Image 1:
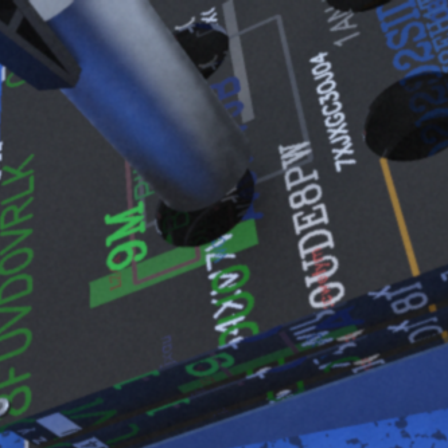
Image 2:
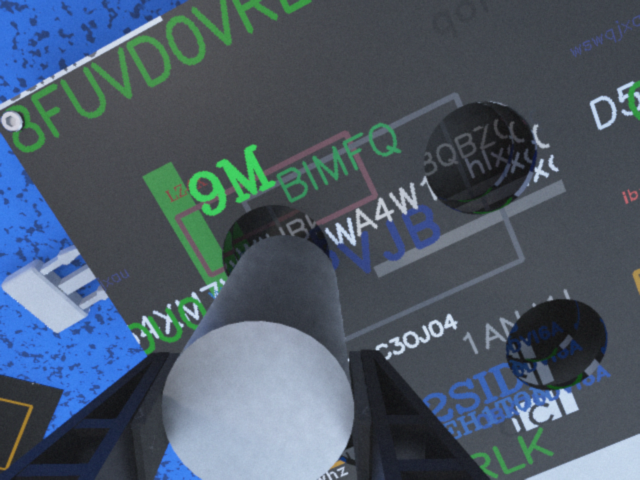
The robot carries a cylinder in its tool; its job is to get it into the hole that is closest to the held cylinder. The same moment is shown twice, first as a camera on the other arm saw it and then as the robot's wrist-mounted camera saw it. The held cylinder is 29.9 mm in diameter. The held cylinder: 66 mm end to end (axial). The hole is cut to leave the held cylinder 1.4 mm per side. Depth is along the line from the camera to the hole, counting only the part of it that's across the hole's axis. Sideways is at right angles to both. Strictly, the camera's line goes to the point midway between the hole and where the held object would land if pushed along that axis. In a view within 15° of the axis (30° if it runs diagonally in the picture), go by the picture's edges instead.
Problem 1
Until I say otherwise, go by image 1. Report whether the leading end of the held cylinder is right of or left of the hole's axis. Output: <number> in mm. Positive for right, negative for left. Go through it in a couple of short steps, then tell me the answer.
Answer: Tip at (204, 168), hole at (203, 201)
Gap along the axis ≈ 10.9 mm
Pushed straight in, it lands at (221, 192)
Its miss has a component of 19.7 px right
Scale that way ≈ 3.39 px/mm
Offset = 19.7 / 3.39 = 5.8 mm
Final answer: 5.8

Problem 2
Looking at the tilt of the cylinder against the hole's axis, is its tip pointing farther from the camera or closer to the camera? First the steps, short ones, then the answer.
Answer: If it were straight, the cylinder would be seen about 50° from end-on
It's seen about 53° from end-on
Its back end leans 53 - 50 = 3° farther from the camera, so its tip points closer to the camera
Final answer: closer

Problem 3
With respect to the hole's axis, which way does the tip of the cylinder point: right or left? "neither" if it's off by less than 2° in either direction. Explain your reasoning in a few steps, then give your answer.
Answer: Tip at (204, 168)
50 mm back along its center line: (93, 33)
If it were straight, that would be at (106, 30)
The difference has a component of 12.2 px left
At about 4.22 px/mm, that's 12.2 / 4.22 = 2.9 mm
Its back end leans asin(2.9 / 50) = 3° that way, so its tip points right
Final answer: right
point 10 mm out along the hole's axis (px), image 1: (187, 180)
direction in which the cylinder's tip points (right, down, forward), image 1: [0.41, 0.45, 0.79]
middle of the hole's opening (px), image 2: (275, 257)
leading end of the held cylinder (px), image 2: (284, 286)
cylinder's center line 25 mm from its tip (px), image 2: (278, 317)
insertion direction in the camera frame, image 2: [-0.01, -0.26, 0.96]
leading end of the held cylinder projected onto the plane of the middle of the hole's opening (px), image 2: (286, 272)
